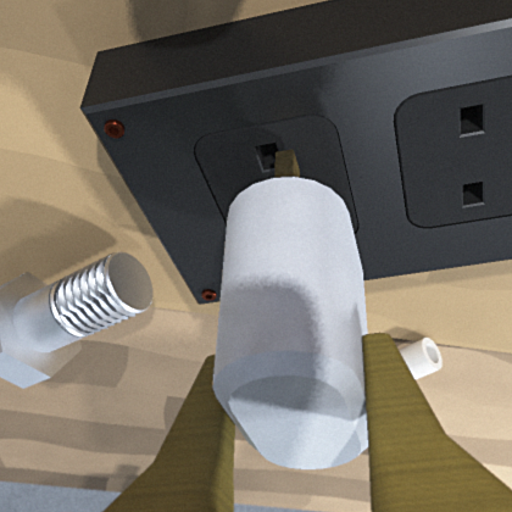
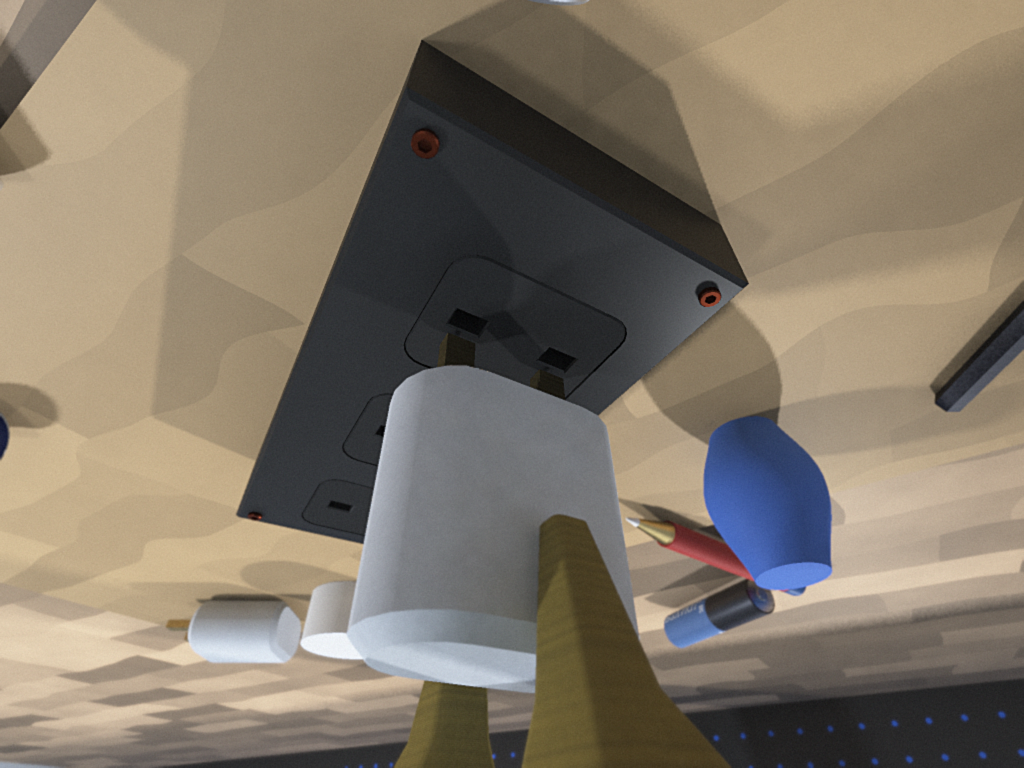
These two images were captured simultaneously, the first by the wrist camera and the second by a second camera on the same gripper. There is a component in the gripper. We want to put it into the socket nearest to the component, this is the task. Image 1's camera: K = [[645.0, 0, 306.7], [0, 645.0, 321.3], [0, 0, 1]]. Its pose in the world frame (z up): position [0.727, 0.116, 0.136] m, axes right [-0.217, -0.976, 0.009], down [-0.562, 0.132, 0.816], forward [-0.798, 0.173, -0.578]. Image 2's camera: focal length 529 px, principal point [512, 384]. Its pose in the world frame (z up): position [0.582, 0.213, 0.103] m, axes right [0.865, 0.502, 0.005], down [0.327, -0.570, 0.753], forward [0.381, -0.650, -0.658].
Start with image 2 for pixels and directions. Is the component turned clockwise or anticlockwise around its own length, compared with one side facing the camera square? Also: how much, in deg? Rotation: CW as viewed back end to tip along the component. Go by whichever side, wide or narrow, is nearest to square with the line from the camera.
29.2° clockwise
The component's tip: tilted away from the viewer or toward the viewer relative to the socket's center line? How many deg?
0.0°
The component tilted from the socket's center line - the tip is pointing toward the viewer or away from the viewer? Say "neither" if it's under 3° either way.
neither
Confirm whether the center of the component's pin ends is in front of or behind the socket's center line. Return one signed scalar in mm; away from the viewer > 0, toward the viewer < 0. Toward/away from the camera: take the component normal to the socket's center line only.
3.6
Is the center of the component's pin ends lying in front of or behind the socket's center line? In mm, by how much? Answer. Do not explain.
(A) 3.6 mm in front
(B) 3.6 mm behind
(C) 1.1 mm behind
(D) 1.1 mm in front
B
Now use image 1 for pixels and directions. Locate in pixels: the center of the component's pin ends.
[299, 195]
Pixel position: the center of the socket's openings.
[281, 192]
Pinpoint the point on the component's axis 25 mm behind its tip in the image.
[299, 277]
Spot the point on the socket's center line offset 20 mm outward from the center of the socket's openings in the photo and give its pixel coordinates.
[280, 256]
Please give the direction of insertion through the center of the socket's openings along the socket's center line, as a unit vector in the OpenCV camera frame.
[-0.01, -0.82, 0.58]
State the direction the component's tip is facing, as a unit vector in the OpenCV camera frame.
[-0.01, -0.82, 0.58]
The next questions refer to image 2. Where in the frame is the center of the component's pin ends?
[503, 360]
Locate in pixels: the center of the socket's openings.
[514, 342]
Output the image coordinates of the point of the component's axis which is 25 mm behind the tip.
[503, 458]
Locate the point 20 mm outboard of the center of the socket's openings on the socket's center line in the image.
[514, 417]
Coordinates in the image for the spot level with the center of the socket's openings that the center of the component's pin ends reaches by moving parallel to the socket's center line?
[503, 354]
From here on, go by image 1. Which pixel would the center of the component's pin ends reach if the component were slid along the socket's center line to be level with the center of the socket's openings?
[299, 190]
